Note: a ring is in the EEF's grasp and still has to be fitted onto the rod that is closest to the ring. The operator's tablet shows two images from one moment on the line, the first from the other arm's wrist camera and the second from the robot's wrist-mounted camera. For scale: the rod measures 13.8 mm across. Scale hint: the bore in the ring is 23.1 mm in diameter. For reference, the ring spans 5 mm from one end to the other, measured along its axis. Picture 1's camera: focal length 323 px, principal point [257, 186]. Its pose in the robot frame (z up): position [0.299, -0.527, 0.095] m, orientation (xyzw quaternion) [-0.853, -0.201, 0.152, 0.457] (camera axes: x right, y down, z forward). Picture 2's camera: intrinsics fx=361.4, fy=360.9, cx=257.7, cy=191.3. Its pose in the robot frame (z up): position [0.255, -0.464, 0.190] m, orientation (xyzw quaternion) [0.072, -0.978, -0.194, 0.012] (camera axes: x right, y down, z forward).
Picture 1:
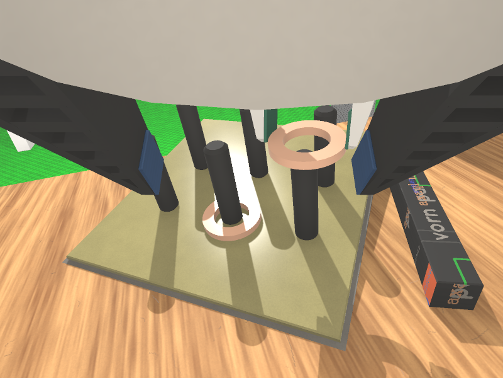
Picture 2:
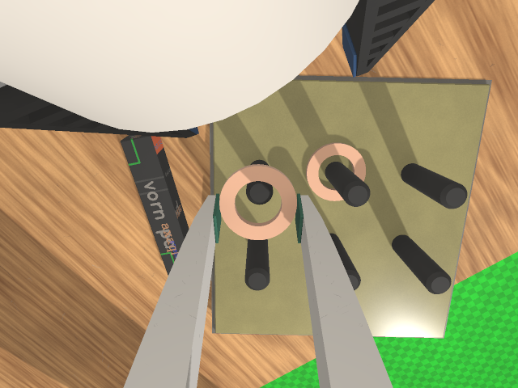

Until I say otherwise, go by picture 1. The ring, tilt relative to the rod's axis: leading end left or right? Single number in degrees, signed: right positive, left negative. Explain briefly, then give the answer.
Leading end at [306, 147]
10 mm back along its center line: [306, 129]
If it were straight, that would be at [306, 129]
The difference has a component of 0.0 px left
At about 2.14 px/mm, that's 0.0 / 2.14 = 0.0 mm
Its tail end leans asin(0.0 / 10) = 0° that way
Final answer: 0

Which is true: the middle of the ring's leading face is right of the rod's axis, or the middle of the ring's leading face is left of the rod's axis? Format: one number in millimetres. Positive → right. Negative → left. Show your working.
Leading end at [306, 147], rod at [303, 154]
Gap along the axis ≈ 1.8 mm
Pushed straight on, it lands at [306, 150]
Its miss has a component of 3.3 px right
Scale that way ≈ 2.06 px/mm
Offset = 3.3 / 2.06 = 1.6 mm
Final answer: 1.6

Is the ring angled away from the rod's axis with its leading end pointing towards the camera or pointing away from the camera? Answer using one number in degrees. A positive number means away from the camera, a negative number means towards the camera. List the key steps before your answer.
If it were straight, the ring would be seen about 57° from end-on
It's seen about 57° from end-on
Its tail end leans 57 - 57 = 0°
Final answer: 0

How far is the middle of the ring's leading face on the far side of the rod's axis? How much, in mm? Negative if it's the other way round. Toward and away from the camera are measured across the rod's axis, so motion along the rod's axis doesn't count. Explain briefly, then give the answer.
Picture 1: leading end at [306, 147], rod at [303, 154]
Picture 2: leading end at [258, 201], rod at [259, 192]
Let g be the gap along the axis, d the offset away from picture 1's camera, and s the offset to the right in picture 1
s ≈ 1.6 mm
In picture 1 it looks 3.5 mm out along the axis: 0.83 g + 0.56 d = 3.5
In picture 2 it looks 4.2 mm out along the axis: 0.27 g + 0.93 d + 0.23 s = 4.2
Solving: g = 1.8 mm, d = 3.6 mm
Final answer: 3.6
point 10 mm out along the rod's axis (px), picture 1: [303, 136]
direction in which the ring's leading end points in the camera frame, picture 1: [0.12, 0.77, 0.63]
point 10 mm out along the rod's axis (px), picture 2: [259, 198]
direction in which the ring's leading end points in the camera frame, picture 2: [0.00, -0.26, 0.96]
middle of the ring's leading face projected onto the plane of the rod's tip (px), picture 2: [258, 200]
